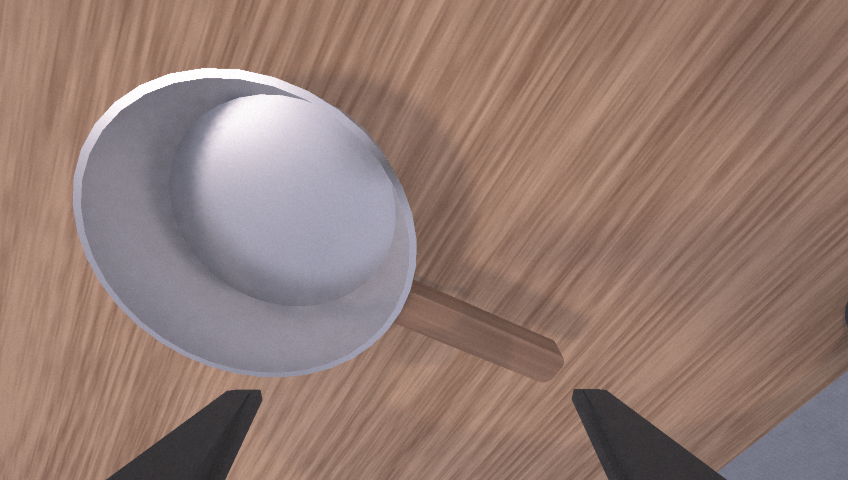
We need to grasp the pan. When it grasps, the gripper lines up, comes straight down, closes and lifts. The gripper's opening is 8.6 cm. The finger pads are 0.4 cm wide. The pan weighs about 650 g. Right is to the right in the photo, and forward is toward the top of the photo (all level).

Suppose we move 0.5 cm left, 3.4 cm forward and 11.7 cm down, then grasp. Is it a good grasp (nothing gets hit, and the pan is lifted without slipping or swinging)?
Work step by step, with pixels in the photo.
Open fingertips: [325, 170] and [492, 171]
Their height above the table: 3.1 cm
Way in: clear.
The fingers overlap it by 2.5 cm from their tips.
Width at the pads: 0.9 cm
Once gripped, the pads press on it about 20° from head-on.
Weight: about 650 g
Center of mass: [285, 226], 7.4 cm horizontally from the middle of where it's gripped
That's more twist than the pads can resist.
Answer: No
